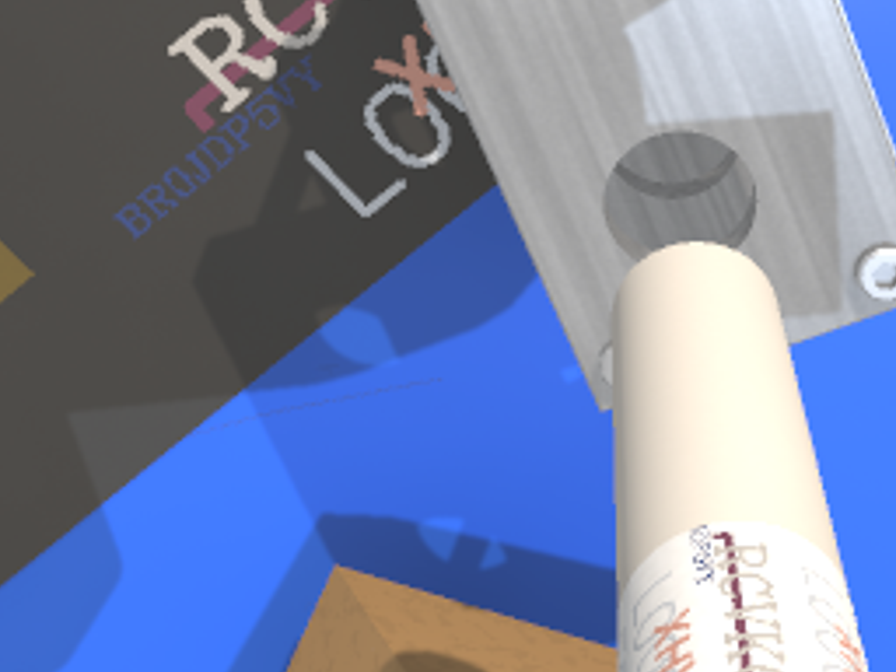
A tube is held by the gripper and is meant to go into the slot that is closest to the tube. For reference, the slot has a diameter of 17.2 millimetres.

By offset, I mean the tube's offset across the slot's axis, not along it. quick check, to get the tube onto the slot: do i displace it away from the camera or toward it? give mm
away from the camera, 4 mm
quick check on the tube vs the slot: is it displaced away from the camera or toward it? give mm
toward the camera, 4 mm
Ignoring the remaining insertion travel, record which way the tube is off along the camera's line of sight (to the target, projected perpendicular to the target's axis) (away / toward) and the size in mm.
Toward, 4 mm
